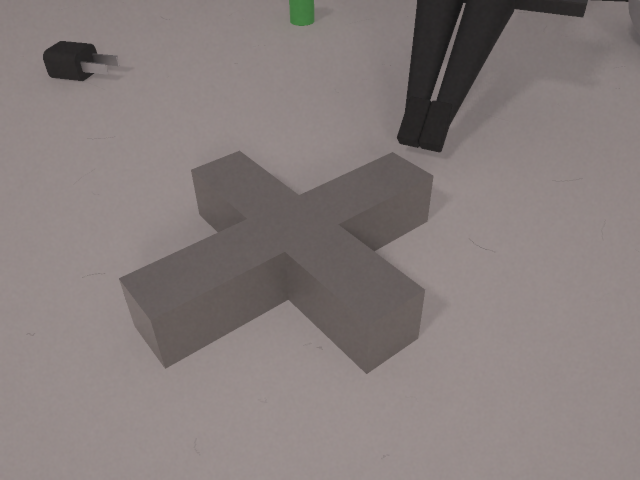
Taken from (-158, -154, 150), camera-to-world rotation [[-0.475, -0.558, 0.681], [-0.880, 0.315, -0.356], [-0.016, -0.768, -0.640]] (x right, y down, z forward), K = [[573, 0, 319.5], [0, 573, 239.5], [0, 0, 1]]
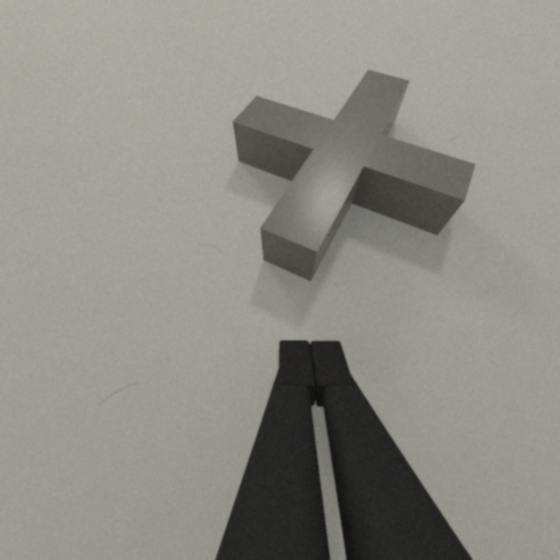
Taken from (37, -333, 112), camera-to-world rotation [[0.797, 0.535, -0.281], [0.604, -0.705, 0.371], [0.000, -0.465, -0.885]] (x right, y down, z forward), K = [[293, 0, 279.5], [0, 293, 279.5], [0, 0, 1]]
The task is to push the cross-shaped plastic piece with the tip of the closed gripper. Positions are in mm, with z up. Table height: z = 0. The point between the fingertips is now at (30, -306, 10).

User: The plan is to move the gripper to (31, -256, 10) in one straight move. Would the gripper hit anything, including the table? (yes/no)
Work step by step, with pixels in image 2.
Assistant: Path of the gripper's tip: (309, 349) to (380, 255)
Height above the table: 10 mm to 10 mm
Nothing is in the way.
Answer: no
